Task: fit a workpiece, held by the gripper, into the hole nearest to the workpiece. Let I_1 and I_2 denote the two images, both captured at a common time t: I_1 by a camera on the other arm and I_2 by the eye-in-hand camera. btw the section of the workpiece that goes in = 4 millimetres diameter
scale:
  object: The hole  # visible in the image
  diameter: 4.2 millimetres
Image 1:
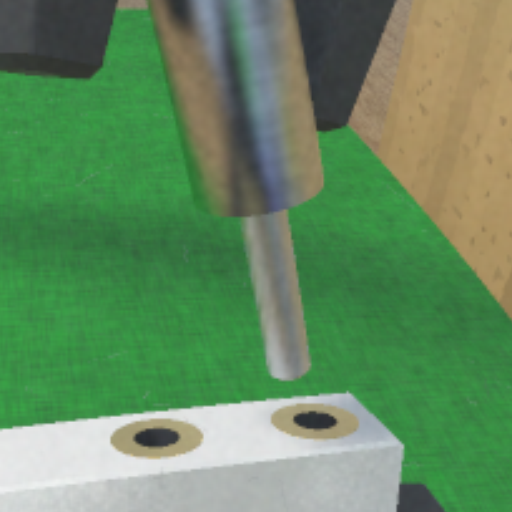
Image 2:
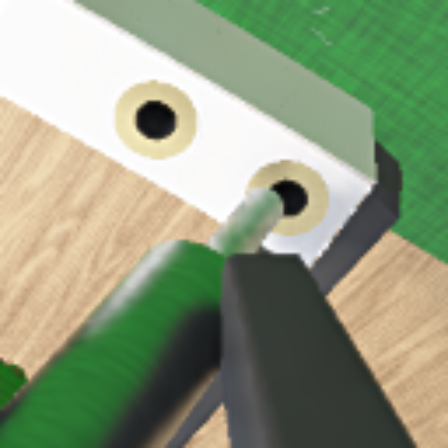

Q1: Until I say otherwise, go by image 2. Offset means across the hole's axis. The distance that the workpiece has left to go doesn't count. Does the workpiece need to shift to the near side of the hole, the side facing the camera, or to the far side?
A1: far

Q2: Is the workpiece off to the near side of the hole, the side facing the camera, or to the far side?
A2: near

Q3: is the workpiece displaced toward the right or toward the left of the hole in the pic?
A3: toward the left

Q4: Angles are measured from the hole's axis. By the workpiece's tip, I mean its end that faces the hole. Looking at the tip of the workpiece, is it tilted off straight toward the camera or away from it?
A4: Toward

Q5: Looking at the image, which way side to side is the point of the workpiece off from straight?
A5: Right

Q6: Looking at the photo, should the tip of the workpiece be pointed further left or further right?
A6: It should be pointed further left.

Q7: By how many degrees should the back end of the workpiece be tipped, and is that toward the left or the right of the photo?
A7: 16°, toward the right.
